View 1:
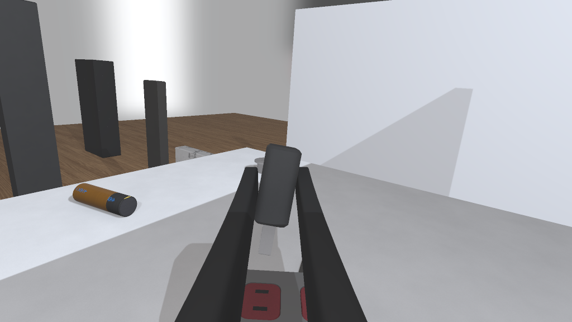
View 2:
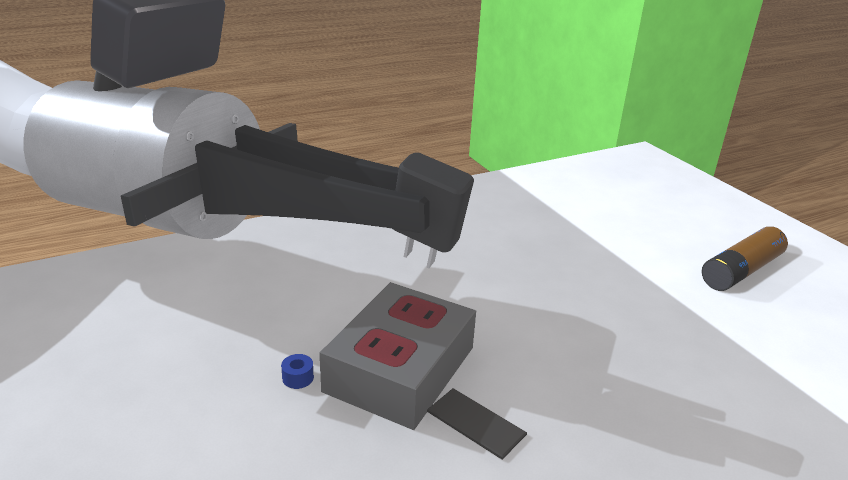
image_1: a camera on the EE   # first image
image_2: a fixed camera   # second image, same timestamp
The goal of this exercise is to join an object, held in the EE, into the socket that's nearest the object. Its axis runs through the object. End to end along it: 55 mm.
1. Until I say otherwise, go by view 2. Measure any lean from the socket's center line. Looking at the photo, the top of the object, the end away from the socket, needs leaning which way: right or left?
left

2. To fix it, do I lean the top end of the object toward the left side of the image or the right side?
Left side

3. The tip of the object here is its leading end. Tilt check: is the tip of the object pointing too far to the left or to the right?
left

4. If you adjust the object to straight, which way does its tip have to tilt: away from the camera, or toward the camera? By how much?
Toward the camera, 11 degrees
